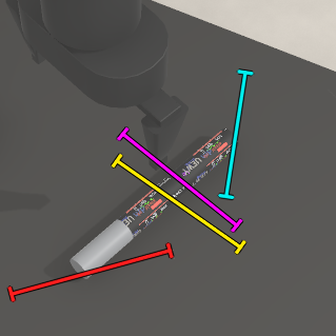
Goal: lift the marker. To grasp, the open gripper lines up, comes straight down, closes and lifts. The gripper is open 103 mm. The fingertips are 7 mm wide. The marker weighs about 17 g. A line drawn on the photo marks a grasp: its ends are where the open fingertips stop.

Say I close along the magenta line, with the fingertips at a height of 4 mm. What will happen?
It's held firmly, and lifts cleanly.
